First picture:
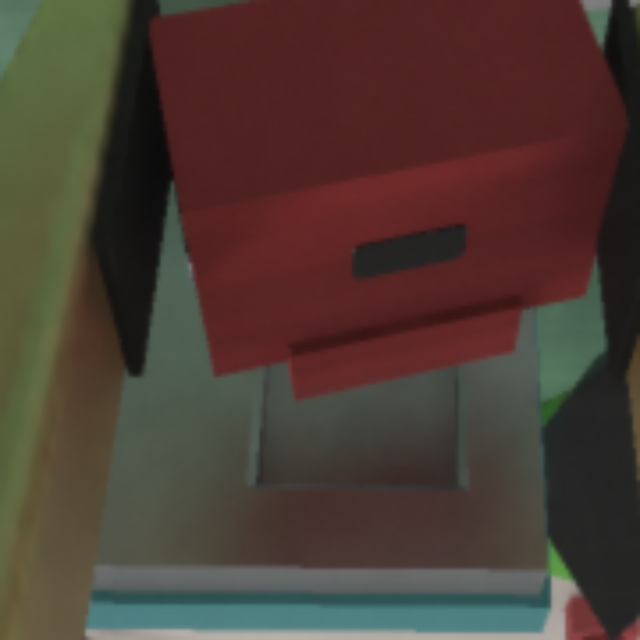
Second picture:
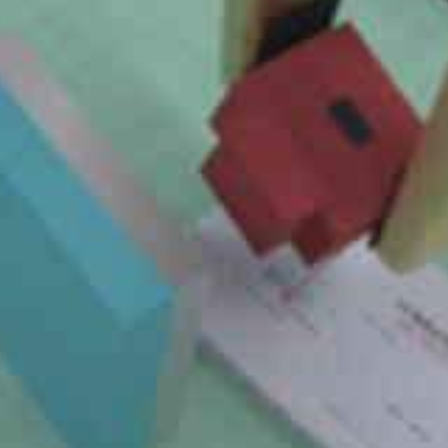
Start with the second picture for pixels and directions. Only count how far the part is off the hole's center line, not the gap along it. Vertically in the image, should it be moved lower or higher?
Higher

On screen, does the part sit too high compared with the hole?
No

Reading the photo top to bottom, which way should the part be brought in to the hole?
Toward the top
